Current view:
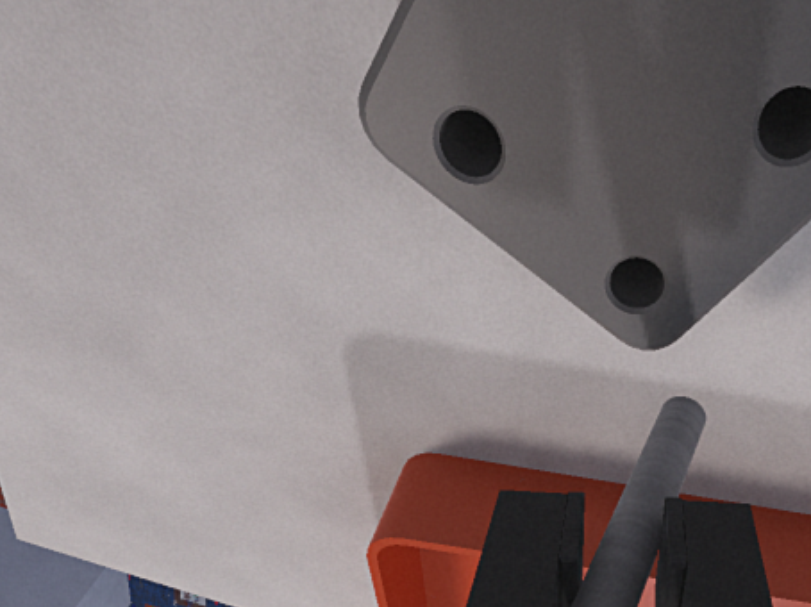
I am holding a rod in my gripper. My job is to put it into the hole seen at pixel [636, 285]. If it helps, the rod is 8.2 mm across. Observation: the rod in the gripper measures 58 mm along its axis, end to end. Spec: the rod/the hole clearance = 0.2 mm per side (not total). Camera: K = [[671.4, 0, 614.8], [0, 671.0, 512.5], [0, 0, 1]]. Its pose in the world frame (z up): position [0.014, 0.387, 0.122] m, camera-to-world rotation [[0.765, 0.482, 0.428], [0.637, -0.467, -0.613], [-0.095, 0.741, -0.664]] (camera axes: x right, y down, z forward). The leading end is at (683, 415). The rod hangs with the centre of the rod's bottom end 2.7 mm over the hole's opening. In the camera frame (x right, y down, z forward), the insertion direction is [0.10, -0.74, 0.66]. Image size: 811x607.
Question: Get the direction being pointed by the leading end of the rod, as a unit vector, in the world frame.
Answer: [0.20, 0.09, -0.98]
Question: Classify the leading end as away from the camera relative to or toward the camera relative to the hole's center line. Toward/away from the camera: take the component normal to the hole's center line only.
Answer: away
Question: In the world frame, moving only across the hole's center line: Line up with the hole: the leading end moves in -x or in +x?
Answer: -x
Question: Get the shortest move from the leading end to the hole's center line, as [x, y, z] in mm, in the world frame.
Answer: [-21.6, 11.8, 0.0]
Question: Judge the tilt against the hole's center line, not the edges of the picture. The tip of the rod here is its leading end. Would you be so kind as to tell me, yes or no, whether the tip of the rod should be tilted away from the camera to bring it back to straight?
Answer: No
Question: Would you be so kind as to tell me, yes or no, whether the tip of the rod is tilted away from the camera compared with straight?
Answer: Yes
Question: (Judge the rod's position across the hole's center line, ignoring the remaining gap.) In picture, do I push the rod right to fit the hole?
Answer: No
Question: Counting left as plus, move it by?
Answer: 9 mm
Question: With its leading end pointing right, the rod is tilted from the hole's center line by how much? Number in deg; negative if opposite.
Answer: 12
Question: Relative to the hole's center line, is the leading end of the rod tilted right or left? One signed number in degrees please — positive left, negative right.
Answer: -12
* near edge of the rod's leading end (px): (685, 396)
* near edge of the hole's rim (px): (637, 259)
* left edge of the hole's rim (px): (609, 284)
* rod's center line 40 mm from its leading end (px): (613, 584)
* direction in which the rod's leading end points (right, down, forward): [0.30, -0.67, 0.68]
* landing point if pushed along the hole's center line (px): (683, 406)
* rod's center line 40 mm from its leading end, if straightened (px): (675, 605)
